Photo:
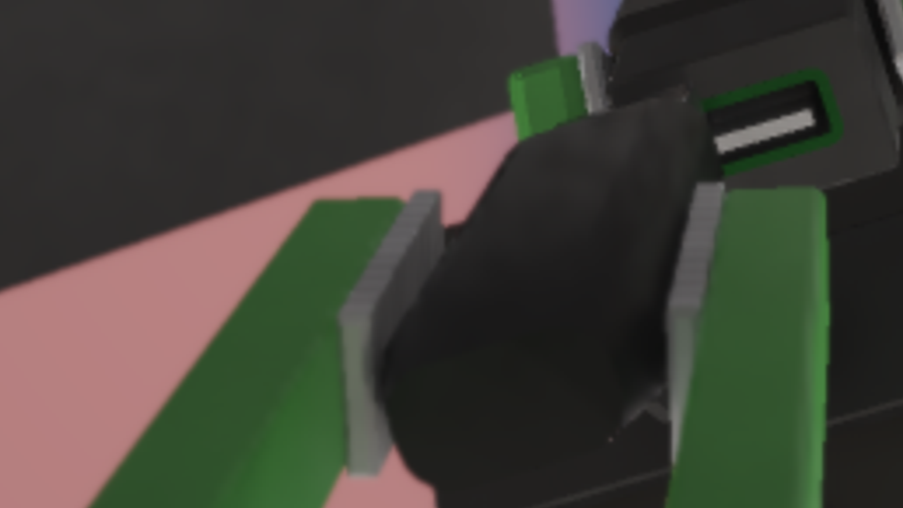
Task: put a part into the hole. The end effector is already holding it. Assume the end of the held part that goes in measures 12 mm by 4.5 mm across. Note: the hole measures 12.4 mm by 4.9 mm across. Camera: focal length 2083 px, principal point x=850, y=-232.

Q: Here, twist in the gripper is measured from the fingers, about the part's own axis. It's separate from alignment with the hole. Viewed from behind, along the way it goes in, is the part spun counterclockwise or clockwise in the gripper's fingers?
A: counterclockwise
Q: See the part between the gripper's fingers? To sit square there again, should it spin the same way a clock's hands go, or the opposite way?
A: It should spin the same way as a clock's hands, by 17°.
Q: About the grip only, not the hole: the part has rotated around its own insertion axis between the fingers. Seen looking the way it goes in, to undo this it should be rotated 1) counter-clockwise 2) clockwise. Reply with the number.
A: 2
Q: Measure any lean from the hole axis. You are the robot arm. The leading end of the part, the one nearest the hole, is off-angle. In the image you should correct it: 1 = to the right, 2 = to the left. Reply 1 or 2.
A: 2
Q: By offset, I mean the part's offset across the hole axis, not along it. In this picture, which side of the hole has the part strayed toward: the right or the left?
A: It has strayed toward the left.
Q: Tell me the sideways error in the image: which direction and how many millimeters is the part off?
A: Left, 9.6 mm
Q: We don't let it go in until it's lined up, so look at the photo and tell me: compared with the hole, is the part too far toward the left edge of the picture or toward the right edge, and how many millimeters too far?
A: Toward the left edge, 9.6 mm
